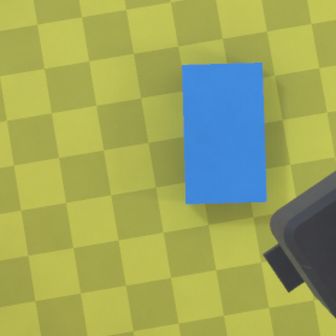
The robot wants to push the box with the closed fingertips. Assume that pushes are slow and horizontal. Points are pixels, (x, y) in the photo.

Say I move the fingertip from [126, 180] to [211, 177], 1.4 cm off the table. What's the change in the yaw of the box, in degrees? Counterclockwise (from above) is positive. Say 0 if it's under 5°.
28
